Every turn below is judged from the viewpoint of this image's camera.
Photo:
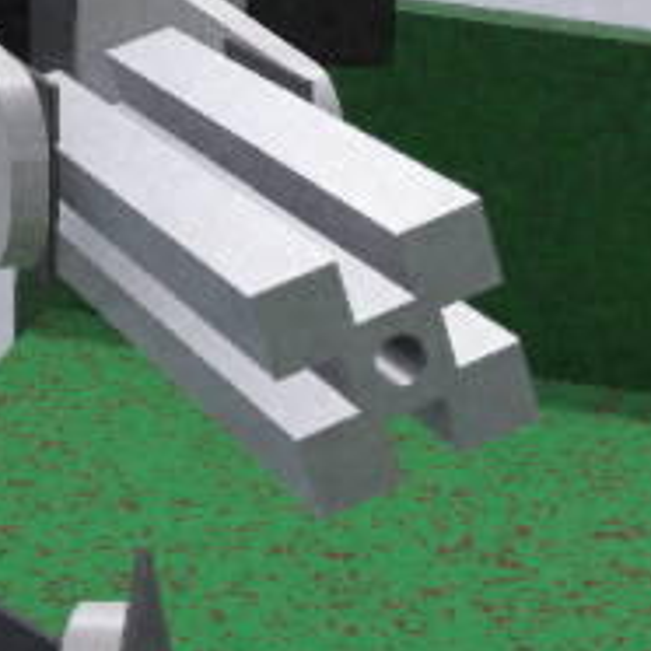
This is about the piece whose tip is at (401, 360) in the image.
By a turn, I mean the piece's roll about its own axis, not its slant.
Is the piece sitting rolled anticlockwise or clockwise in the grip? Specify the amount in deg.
anticlockwise, 20 degrees
